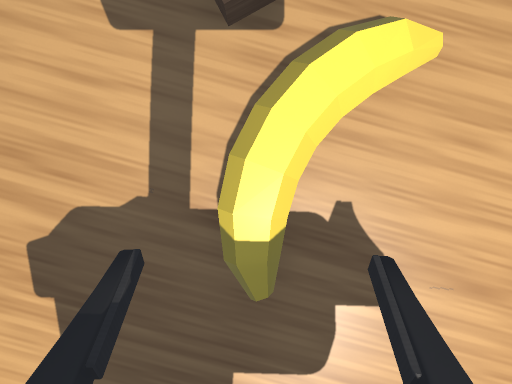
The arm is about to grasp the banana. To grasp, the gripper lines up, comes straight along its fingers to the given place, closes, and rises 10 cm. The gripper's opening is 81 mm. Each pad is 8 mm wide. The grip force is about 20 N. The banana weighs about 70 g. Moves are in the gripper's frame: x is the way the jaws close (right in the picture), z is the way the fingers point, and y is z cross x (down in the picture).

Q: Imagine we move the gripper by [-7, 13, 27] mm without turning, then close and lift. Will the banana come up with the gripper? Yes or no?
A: Yes

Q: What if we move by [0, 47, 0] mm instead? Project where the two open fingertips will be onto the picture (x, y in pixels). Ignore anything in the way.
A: [163, 326] and [345, 331]

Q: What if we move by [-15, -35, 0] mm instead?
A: [67, 173] and [345, 180]

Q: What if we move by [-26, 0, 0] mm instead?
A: [71, 253] and [297, 259]
